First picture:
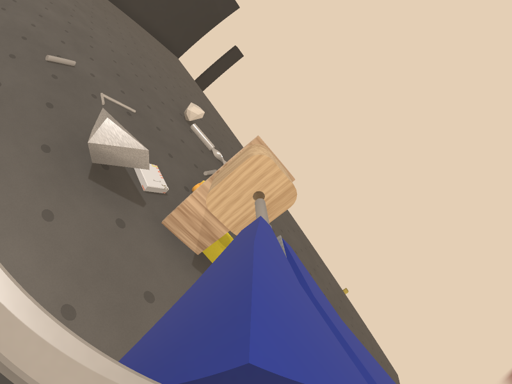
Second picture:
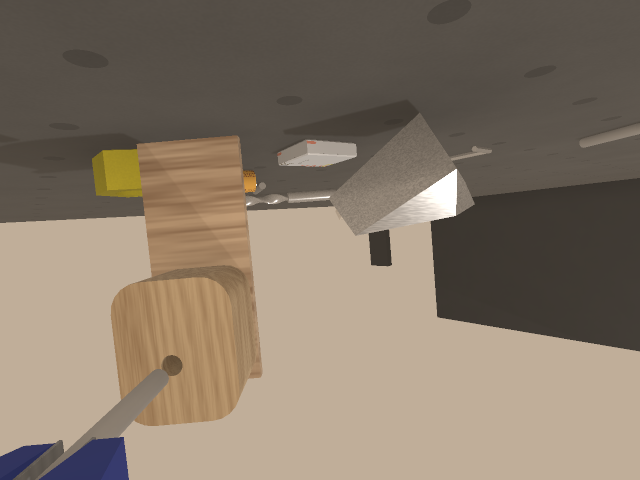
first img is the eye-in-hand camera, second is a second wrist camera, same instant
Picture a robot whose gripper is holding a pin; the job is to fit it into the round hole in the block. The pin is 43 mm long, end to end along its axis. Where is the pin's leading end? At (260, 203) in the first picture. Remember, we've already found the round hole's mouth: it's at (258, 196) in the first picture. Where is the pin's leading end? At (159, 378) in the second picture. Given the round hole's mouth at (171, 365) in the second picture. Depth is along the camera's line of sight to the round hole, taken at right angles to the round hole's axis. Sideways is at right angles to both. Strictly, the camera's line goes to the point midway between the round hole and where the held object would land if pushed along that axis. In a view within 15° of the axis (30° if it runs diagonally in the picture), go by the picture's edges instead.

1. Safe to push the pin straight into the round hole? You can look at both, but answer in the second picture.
Yes. It's lined up and straight, so slide it straight in.
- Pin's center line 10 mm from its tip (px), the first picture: (261, 211)
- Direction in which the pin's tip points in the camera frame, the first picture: [-0.04, -0.38, 0.92]
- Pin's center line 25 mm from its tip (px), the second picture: (109, 428)
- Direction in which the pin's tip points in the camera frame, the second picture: [-0.01, -0.06, 1.00]
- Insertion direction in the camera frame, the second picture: [-0.01, -0.05, 1.00]
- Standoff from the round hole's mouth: 8.9 mm
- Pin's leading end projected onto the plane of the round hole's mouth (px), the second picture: (171, 366)
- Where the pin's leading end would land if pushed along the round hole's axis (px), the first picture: (259, 196)
